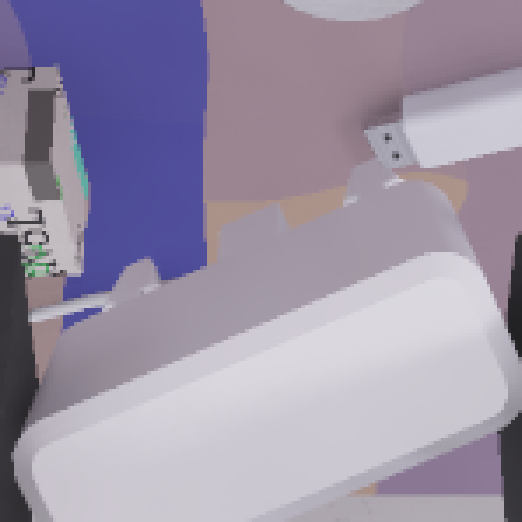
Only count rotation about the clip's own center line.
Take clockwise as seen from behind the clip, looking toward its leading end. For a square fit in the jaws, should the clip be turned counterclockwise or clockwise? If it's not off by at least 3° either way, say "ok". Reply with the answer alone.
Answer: clockwise

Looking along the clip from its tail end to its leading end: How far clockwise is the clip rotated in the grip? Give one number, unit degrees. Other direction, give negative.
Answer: -23.9
